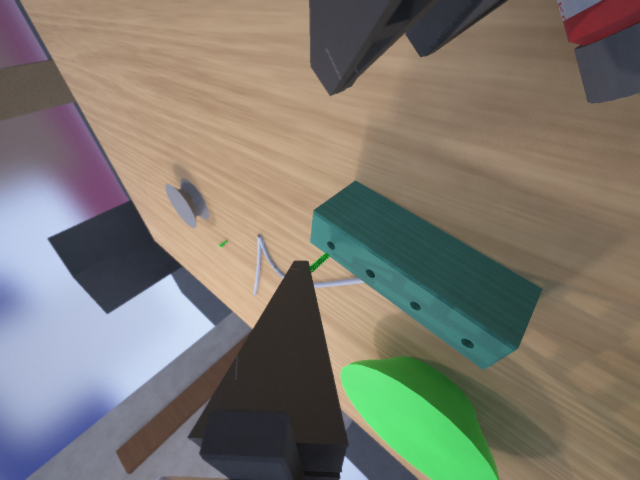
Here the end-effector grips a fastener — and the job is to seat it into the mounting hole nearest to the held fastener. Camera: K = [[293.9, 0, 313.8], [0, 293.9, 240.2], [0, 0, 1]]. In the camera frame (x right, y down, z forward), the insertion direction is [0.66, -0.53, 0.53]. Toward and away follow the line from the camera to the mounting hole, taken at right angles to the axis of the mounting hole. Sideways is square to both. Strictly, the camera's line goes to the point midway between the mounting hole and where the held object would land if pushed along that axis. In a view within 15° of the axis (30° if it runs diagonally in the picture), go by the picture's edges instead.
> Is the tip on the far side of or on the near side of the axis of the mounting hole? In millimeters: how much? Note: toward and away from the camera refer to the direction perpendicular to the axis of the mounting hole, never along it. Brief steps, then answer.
Tip at [327, 254], mounting hole at [330, 245]
Gap along the axis ≈ 2.4 mm
Pushed straight in, it lands at [331, 251]
Its miss has a component of 4.2 px to the far side
Scale that way ≈ 1.2 px/mm
Offset = 4.2 / 1.2 = 3.5 mm
=> far side, 3.5 mm
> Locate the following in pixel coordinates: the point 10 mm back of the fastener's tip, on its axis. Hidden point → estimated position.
[313, 267]
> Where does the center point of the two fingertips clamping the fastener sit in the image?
[302, 272]
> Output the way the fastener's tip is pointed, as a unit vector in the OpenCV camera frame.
[0.66, -0.53, 0.53]
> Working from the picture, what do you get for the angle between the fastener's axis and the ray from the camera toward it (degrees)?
58 degrees
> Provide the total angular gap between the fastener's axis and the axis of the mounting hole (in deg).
0 degrees
